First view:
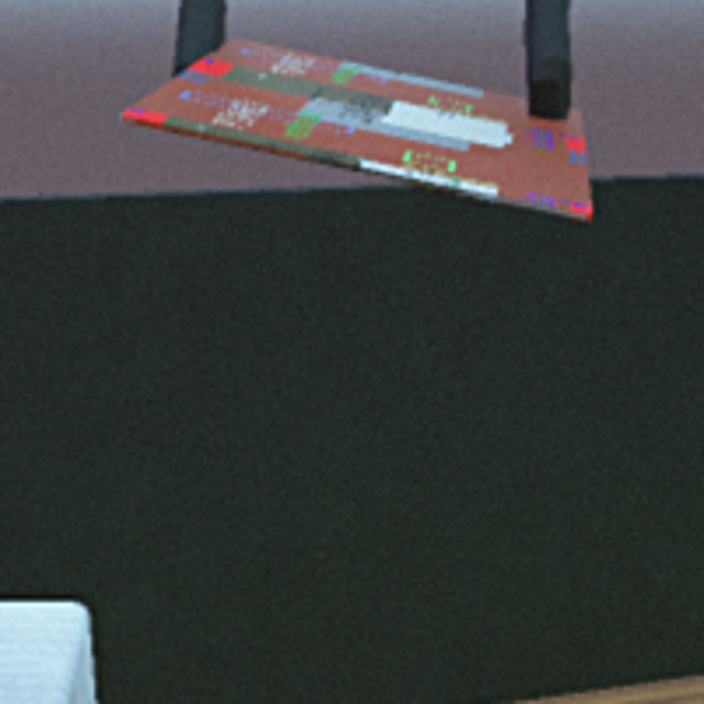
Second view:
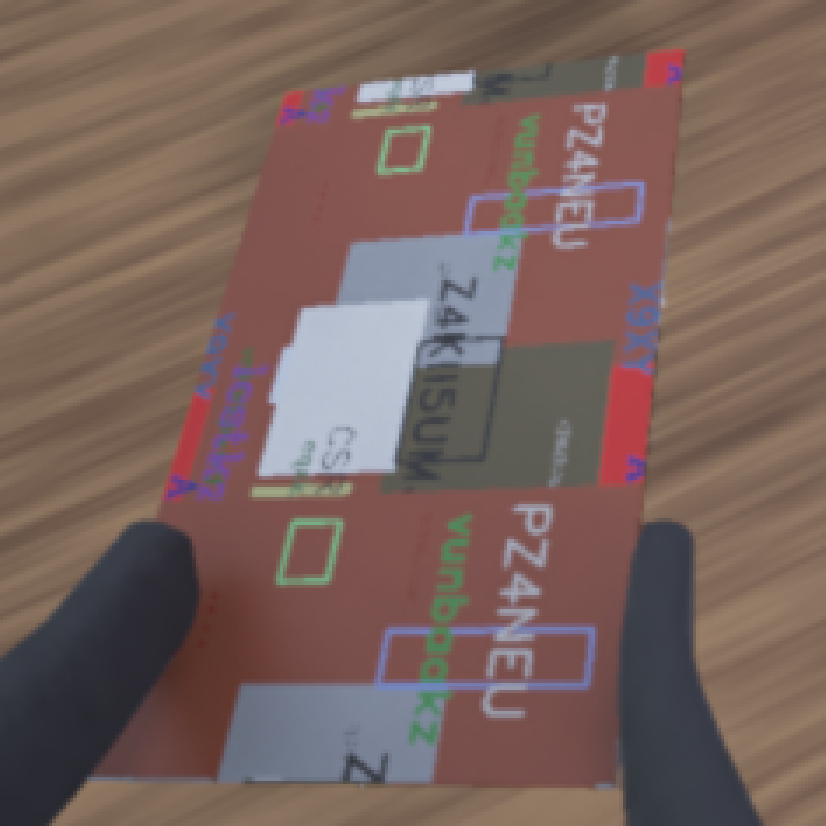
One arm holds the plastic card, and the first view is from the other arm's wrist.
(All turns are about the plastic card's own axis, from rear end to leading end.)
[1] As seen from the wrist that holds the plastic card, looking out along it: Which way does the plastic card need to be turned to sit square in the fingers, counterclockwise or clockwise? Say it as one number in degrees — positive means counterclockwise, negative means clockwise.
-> -12
